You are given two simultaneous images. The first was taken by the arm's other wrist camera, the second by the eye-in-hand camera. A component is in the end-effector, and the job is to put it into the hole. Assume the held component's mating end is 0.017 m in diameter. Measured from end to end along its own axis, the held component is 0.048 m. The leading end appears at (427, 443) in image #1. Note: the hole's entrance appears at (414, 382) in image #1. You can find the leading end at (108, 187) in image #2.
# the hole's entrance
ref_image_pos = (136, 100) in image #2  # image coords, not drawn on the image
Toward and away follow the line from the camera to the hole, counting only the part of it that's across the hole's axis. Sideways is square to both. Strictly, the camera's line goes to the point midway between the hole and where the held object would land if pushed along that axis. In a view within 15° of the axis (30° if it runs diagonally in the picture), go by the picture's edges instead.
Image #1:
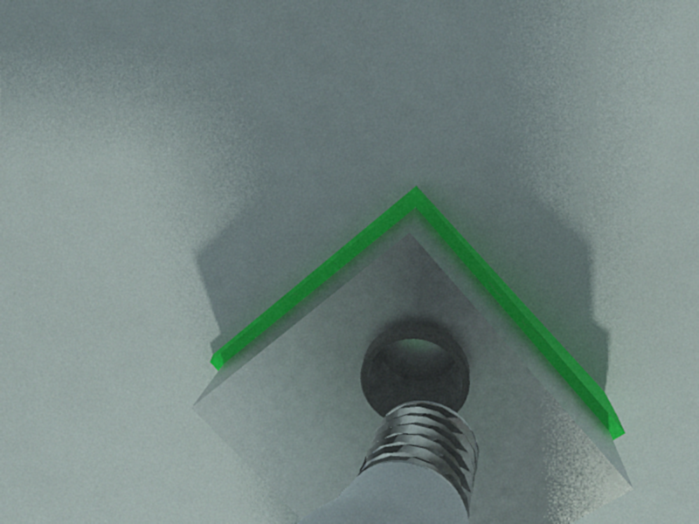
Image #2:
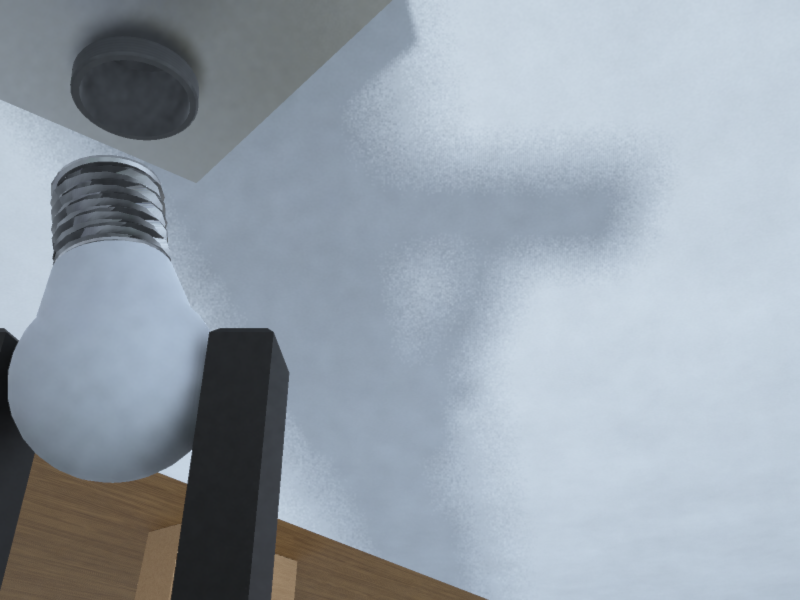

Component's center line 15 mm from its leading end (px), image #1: (409, 505)
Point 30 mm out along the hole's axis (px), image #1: (402, 482)
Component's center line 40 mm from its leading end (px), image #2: (123, 415)
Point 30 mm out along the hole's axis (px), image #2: (124, 242)
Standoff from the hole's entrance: 19 mm
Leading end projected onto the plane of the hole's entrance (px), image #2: (117, 101)
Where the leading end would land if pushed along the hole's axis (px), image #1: (430, 385)
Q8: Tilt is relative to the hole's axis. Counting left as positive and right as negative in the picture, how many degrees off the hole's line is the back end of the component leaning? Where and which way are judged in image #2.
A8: -7°
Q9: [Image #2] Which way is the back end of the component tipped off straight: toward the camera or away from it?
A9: The back end is tipped toward the camera.
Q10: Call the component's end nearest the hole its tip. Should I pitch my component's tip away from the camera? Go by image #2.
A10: No.
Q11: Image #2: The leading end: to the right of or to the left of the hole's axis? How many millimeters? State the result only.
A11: Left, 3 mm
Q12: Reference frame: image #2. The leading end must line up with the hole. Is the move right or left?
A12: Right
